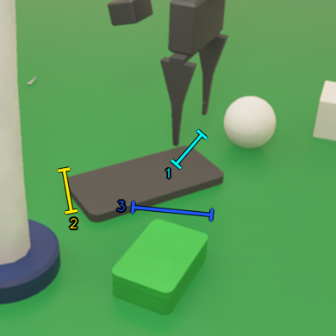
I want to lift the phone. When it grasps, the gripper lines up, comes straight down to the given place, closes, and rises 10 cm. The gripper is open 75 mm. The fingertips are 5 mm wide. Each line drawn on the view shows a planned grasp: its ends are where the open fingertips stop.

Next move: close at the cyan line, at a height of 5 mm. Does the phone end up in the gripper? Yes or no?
No
